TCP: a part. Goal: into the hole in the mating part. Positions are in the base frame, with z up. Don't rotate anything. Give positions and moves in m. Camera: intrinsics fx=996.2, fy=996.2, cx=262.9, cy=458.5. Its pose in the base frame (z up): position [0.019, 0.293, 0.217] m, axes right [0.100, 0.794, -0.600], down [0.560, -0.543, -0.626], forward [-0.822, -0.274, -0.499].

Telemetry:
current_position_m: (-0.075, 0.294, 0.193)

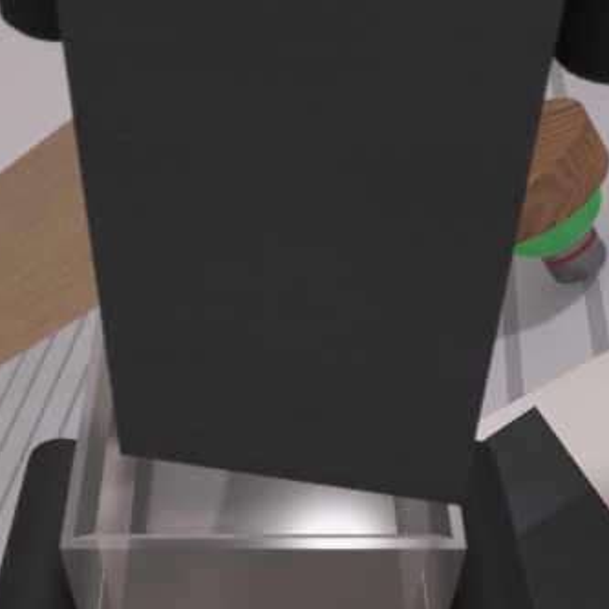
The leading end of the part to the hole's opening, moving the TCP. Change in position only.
(-0.005, -0.008, -0.001)
